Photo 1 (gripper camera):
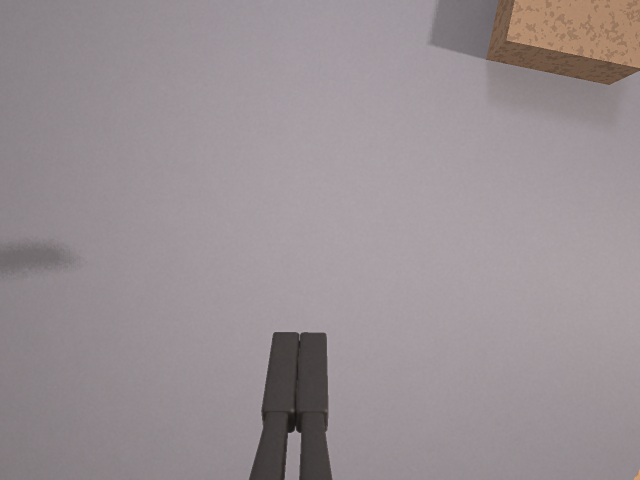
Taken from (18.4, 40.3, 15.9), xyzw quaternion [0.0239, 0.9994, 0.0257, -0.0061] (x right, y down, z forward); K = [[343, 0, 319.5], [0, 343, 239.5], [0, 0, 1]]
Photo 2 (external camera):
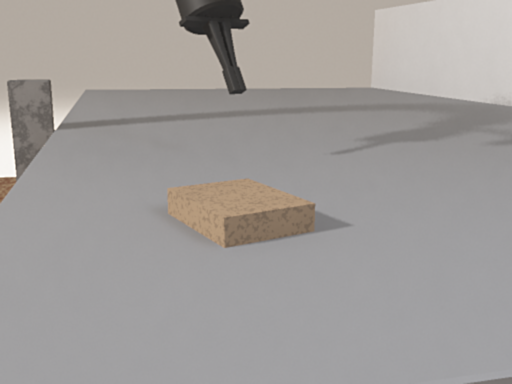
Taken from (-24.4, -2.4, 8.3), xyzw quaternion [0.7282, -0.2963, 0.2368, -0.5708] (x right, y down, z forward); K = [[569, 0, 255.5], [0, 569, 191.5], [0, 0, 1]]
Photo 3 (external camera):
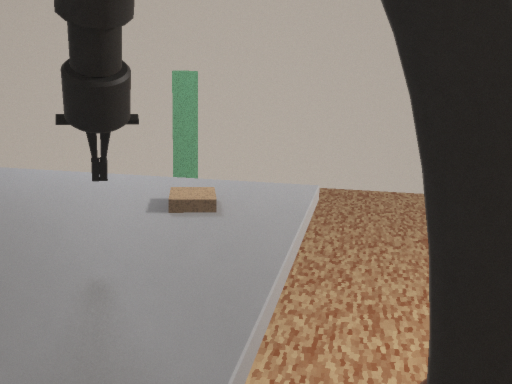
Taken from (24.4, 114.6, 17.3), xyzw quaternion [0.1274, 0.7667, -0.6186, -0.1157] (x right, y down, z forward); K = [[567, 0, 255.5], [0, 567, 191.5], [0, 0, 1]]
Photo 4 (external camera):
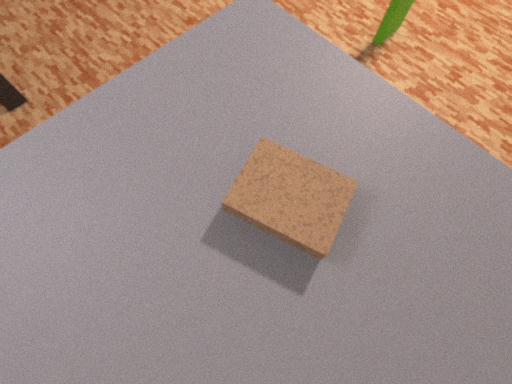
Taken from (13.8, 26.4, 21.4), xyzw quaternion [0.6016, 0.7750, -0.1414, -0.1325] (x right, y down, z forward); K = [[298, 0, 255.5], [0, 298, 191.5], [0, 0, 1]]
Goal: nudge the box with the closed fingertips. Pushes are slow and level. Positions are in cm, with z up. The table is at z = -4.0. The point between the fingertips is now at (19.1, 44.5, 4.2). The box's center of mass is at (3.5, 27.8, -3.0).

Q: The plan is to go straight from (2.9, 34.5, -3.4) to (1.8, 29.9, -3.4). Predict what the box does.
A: It slides, and turns counterclockwise by about 20° (seen from above).
